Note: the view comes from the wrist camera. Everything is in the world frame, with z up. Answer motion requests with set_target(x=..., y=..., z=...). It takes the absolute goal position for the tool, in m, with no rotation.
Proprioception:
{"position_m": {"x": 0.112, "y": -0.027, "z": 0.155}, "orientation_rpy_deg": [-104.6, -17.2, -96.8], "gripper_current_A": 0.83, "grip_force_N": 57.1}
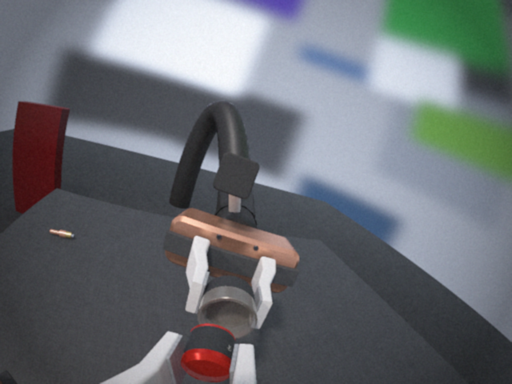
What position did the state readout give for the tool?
{"x": 0.112, "y": -0.027, "z": 0.155}
